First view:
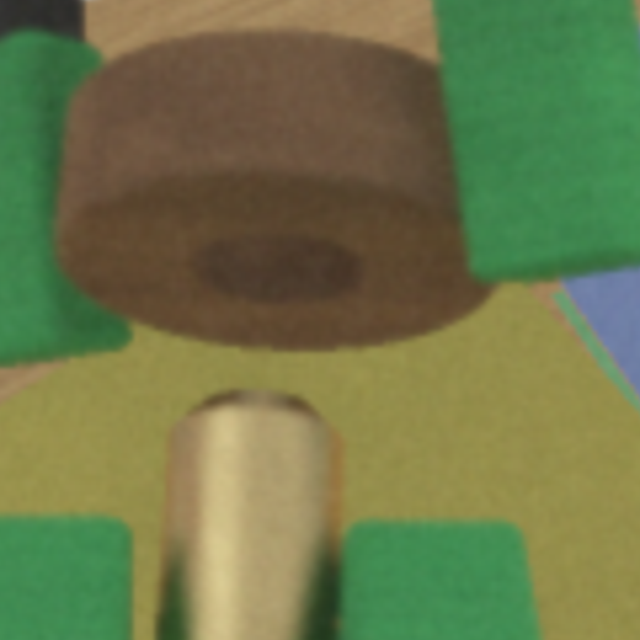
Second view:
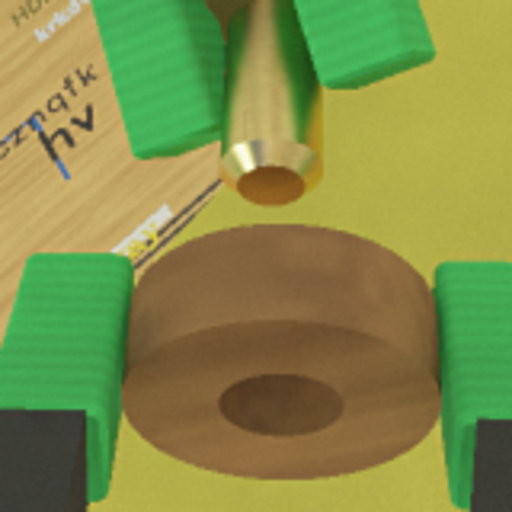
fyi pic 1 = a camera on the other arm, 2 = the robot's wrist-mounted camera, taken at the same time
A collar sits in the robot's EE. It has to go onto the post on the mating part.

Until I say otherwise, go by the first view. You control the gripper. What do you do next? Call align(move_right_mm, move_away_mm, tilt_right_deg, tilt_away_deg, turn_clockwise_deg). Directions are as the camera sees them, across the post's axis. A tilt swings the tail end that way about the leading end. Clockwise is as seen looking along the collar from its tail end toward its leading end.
align(-0.7, -3.6, 0, 0, 0)
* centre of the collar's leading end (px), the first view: (277, 269)
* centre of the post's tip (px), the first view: (258, 409)
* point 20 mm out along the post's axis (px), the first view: (275, 49)
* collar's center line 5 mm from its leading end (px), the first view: (282, 182)
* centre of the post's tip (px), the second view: (270, 186)
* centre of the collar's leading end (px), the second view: (283, 309)
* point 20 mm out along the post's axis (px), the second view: (264, 424)
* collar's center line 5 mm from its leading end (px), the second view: (281, 369)
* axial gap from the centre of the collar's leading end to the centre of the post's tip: 8.9 mm
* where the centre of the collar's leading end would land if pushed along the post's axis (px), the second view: (284, 211)
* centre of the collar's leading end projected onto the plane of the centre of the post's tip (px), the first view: (270, 435)
